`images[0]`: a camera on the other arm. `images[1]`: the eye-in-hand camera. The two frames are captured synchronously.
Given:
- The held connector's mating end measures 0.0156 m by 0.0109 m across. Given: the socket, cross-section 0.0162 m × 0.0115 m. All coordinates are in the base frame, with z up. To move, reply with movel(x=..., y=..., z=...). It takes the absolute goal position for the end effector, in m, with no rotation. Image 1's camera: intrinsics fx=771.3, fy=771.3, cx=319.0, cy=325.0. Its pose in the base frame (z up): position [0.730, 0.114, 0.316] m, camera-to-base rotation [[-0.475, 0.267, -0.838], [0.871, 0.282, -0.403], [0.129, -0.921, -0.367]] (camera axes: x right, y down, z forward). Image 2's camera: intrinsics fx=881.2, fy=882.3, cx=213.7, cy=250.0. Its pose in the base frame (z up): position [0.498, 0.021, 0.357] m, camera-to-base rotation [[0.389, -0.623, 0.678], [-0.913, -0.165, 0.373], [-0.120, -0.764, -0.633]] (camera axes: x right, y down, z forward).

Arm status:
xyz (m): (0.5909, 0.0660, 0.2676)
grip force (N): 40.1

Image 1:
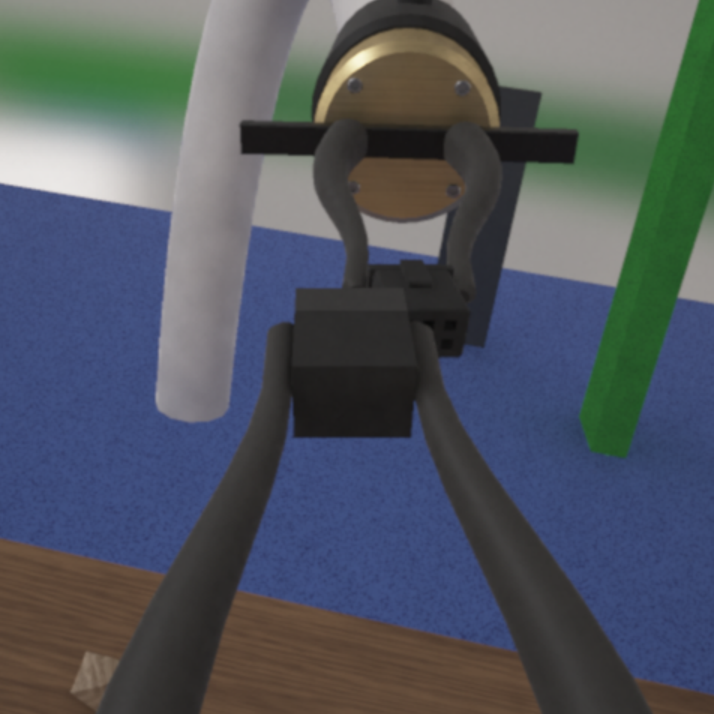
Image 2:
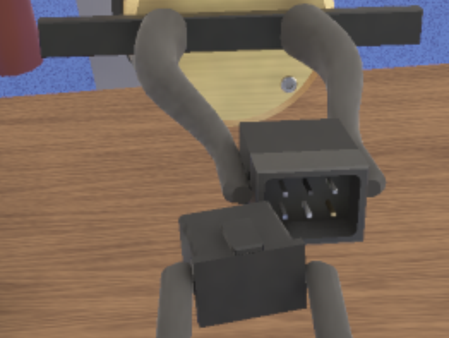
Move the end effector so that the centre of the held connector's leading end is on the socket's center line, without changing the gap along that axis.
movel(x=0.5987, y=0.0532, z=0.2695)
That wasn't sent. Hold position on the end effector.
movel(x=0.5909, y=0.0660, z=0.2676)
